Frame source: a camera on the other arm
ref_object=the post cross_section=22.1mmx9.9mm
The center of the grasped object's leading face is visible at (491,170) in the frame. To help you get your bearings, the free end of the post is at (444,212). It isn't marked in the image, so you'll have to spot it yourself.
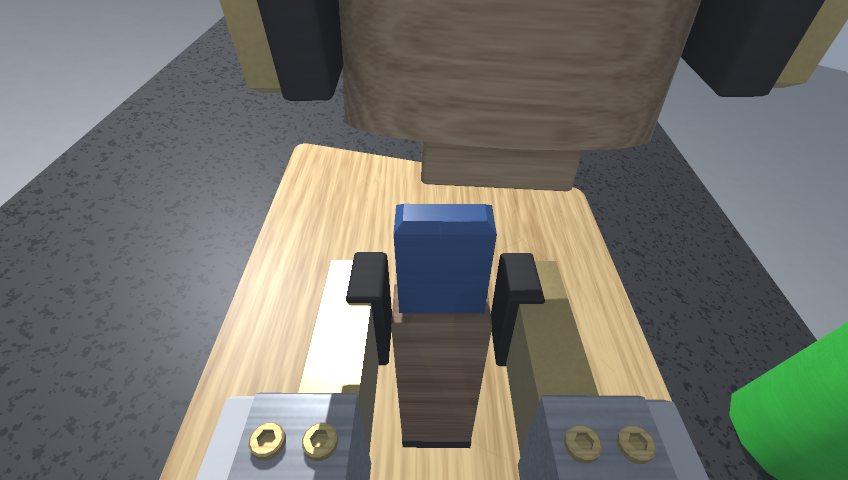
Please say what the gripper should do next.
Tilt the grasped object's rear end 10.4 degrees towards the camera, pivoting on its leading end. Shift the grasped object 9.0 mm left and 1.3 mm towards the camera. Then guide it straight on.
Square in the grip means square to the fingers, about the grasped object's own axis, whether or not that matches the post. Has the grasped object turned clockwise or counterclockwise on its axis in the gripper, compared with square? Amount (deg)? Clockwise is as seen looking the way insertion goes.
Counterclockwise, 0.4 degrees
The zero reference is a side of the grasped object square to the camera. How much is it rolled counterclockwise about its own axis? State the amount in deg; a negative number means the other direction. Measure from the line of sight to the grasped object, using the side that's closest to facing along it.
10.8
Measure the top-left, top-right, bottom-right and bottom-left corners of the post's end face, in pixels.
(404,203), (485,204), (487,221), (402,221)
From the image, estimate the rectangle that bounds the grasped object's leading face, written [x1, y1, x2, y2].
[420, 151, 573, 192]
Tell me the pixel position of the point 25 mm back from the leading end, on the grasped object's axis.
(512,33)
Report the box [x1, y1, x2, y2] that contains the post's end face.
[402, 203, 487, 221]
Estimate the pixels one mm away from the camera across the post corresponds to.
3.0
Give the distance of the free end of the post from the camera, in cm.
9.4 cm
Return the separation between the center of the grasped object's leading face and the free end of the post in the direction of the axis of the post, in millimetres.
10.9 mm
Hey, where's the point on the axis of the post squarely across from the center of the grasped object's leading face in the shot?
(446,170)
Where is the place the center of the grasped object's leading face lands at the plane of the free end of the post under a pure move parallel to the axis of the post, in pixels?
(486,211)
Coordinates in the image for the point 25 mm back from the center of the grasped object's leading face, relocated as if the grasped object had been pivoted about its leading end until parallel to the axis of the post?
(508,40)
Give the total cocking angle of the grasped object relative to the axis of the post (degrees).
10.5 degrees
